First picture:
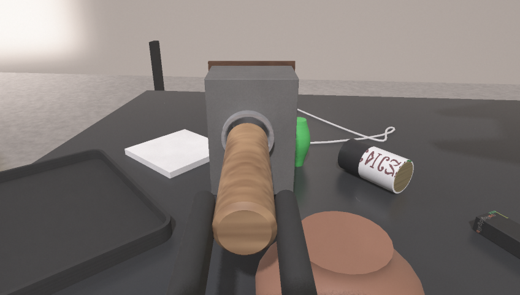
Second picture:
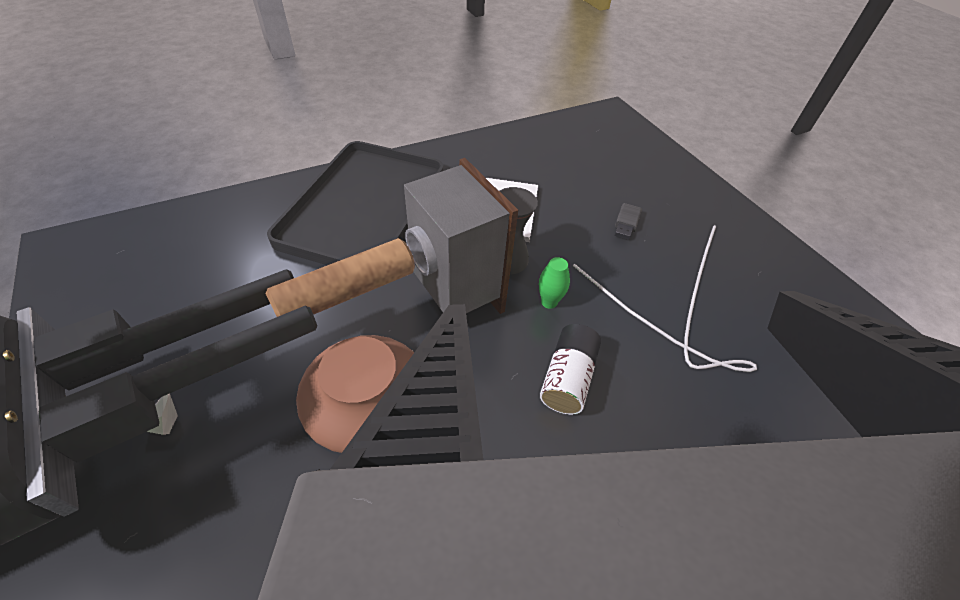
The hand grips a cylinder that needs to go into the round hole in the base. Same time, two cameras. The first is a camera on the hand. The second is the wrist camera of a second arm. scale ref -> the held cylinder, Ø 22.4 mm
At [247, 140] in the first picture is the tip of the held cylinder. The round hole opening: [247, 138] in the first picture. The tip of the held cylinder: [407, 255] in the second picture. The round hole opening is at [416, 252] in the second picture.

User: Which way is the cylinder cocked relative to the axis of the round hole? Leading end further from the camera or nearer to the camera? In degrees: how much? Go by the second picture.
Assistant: 0°
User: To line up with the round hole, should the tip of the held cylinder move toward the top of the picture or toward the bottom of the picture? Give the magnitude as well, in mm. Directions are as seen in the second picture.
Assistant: Down, 0.9 mm
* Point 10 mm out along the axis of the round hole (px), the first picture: [247, 145]
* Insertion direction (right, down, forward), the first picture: [-0.02, -0.40, 0.92]
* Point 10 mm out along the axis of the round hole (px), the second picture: [402, 258]
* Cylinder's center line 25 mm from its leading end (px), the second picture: [368, 270]
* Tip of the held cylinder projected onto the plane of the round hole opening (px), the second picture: [416, 251]
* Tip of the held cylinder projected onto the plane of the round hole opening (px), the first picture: [247, 136]
